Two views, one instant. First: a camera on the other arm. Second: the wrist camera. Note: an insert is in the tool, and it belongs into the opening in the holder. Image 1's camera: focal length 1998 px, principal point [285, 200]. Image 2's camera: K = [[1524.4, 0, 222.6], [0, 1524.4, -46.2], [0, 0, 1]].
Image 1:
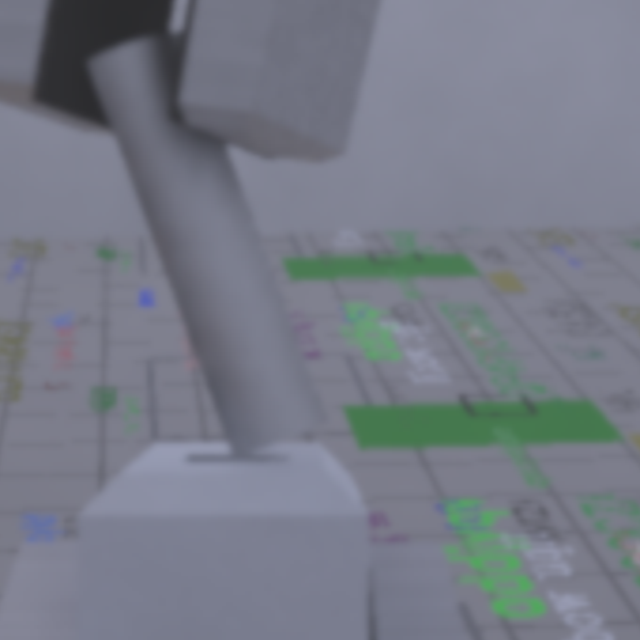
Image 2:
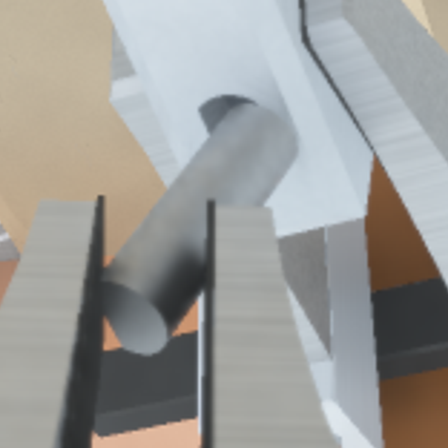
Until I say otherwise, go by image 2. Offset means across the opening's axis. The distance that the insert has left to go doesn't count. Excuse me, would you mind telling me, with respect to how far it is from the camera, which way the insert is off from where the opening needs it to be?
Too near the camera
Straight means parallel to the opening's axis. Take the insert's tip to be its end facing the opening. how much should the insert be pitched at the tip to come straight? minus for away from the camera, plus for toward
-13°
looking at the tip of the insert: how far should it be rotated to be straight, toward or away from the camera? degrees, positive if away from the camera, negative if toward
+13°
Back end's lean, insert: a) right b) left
b
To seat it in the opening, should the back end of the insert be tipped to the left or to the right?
right
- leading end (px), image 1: [268, 442]
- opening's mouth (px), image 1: [224, 457]
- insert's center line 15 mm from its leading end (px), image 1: [177, 198]
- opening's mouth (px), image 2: [233, 131]
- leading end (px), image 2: [260, 137]
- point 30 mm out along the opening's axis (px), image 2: [170, 347]
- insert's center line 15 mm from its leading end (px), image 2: [180, 245]
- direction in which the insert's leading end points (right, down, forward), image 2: [0.46, -0.51, 0.73]
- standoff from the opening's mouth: 0.9 mm
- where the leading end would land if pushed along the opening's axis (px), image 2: [262, 132]
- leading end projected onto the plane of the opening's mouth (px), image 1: [268, 458]
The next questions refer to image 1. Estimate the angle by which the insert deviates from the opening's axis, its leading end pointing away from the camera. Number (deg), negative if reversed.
1
